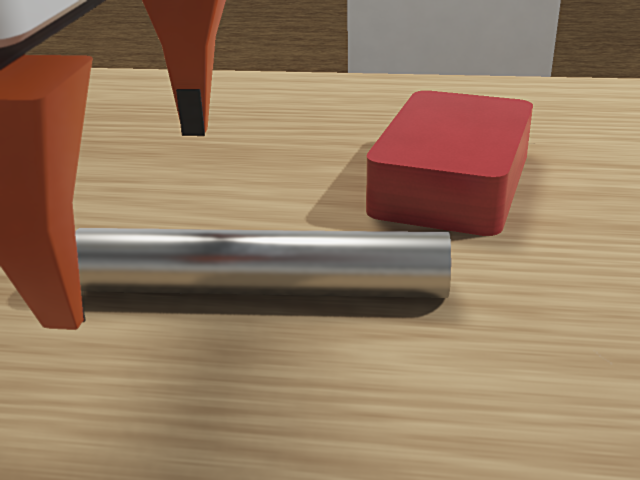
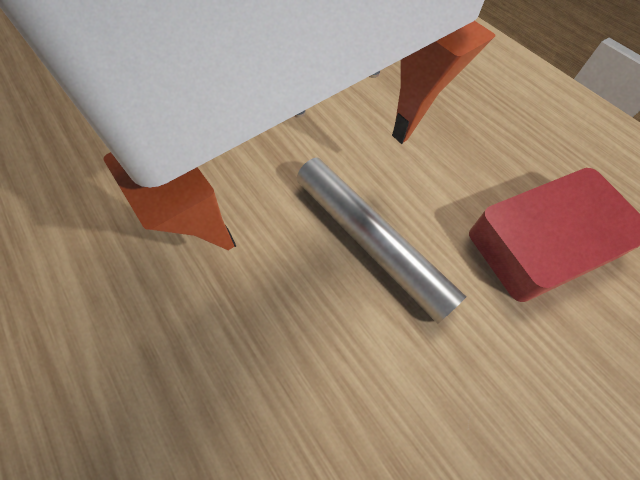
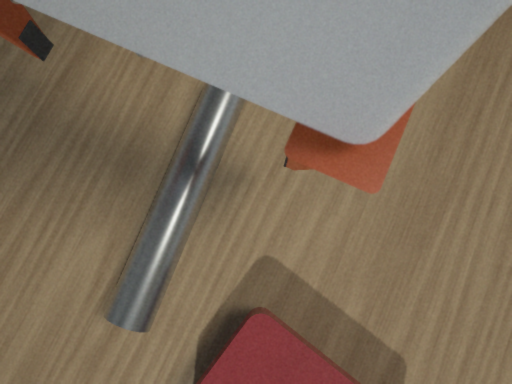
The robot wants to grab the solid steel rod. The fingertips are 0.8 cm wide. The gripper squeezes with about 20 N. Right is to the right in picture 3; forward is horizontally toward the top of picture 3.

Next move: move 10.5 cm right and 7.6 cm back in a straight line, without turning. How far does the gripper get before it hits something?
All the way
